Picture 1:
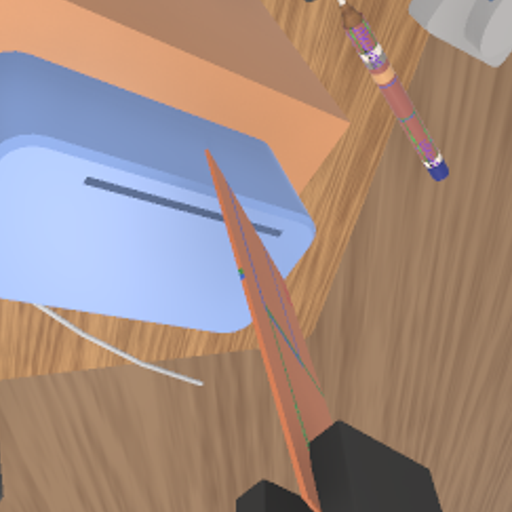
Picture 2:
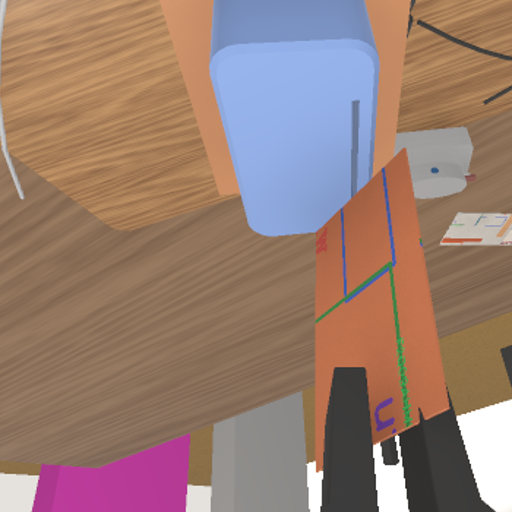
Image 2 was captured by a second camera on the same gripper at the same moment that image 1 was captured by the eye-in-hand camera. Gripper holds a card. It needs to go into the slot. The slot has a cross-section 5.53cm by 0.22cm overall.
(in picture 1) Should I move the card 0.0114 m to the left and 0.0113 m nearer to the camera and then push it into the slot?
No. Swing the card's rear end 6° to the right, pivoting on its tip. Roll it 35° anticlockwise, as seen from its rear end. Then make that move, and push it straight in.
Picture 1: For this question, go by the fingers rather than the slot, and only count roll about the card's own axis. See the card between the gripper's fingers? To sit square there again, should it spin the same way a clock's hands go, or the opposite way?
It should spin the opposite way to a clock's hands, by 28°.
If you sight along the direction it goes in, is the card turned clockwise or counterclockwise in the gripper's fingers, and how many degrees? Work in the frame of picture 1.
Clockwise, 28 degrees
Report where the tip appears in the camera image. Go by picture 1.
(248, 221)
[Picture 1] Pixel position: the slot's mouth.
(192, 209)
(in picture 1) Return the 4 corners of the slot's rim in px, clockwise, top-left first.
(88, 176), (282, 231), (278, 237), (83, 184)
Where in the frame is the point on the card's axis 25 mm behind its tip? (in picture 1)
(271, 294)
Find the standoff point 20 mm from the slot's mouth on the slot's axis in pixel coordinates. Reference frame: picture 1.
(215, 265)
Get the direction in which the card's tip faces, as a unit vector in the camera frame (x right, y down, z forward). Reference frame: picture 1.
[-0.29, -0.66, 0.69]
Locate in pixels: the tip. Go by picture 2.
(357, 193)
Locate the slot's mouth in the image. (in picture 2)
(354, 163)
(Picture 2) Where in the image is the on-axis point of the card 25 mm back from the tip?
(361, 249)
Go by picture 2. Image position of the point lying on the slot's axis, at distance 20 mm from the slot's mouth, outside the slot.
(362, 210)
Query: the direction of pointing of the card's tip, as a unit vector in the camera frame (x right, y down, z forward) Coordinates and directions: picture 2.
[-0.08, -0.75, 0.65]
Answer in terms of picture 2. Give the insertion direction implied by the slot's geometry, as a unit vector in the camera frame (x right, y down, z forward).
[-0.16, -0.79, 0.59]
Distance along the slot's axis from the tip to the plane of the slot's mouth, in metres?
0.0004 m
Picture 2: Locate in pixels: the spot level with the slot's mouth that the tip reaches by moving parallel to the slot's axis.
(357, 192)
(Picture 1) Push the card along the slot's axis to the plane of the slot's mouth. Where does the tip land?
(248, 220)
